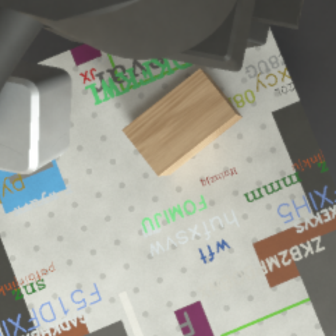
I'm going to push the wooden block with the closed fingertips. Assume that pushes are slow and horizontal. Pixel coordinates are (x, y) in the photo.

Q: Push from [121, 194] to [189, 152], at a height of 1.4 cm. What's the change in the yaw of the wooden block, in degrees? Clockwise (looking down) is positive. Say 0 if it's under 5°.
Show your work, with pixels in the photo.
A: In the photo, it goes mostly right.
The center of mass is at [184, 123].
The push's line passes below the center of mass.
Pushing right, below the center of mass, turns it counterclockwise.
Answer: -39
